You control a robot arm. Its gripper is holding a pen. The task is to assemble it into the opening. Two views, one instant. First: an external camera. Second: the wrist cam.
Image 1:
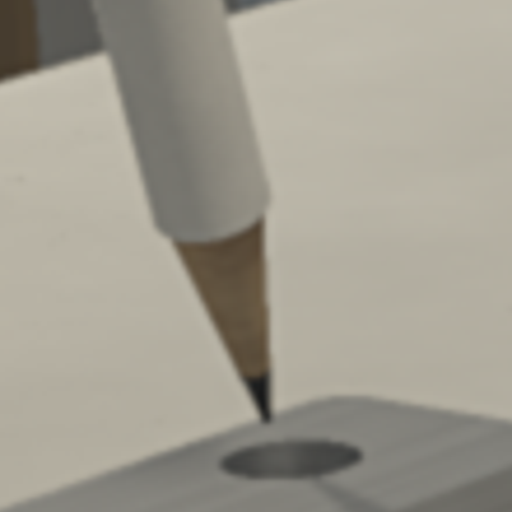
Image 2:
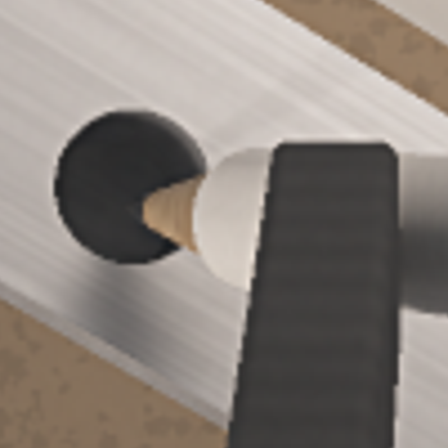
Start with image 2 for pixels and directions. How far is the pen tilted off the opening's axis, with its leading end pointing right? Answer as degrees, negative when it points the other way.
-20
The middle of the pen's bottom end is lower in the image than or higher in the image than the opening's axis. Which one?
Lower
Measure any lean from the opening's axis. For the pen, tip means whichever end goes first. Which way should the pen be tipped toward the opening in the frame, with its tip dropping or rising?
dropping
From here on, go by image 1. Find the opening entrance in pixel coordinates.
[291, 459]
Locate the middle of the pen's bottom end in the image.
[267, 419]
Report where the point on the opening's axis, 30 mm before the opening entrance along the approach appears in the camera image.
[265, 87]
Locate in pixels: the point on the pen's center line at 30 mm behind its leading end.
[183, 98]
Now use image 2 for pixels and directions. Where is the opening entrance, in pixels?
[133, 186]
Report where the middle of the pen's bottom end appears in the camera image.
[132, 208]
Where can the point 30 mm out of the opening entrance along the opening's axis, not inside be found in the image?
[169, 157]
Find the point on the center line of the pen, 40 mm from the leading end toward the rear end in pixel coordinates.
[408, 232]
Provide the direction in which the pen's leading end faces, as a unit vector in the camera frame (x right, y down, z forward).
[-0.53, -0.06, 0.85]
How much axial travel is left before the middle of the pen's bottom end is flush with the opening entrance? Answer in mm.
3.2 mm
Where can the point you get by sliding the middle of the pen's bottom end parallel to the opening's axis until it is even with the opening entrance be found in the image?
[128, 211]
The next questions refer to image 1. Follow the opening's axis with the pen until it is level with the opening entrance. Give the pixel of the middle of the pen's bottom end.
[270, 458]
